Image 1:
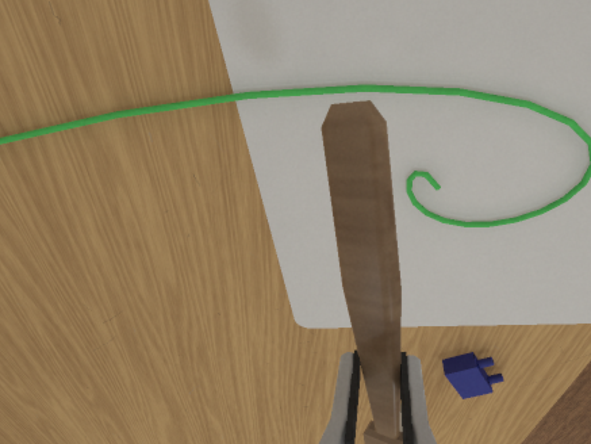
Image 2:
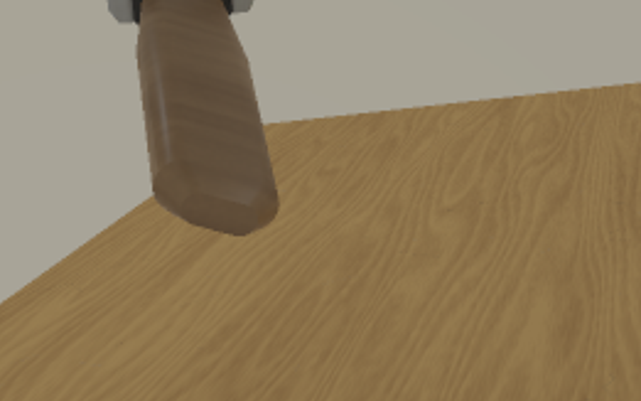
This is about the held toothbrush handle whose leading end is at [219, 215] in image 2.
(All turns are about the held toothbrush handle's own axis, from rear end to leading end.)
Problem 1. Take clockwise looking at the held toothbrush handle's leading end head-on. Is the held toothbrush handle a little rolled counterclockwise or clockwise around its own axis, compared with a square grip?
clockwise
